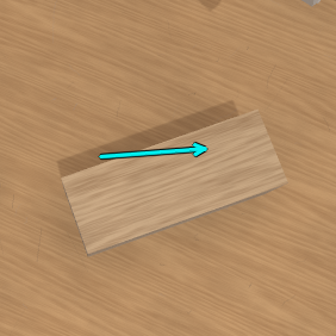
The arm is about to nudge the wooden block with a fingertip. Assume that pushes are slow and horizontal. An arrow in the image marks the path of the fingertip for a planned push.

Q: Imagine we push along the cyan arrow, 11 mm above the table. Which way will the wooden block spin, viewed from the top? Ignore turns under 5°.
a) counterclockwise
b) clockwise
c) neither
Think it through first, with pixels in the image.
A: The push goes from (101, 156) to (204, 148).
In the image, it goes mostly right.
The center of mass is at (168, 186).
The push's line passes above the center of mass.
Pushing right, above the center of mass, turns it clockwise.
Answer: b
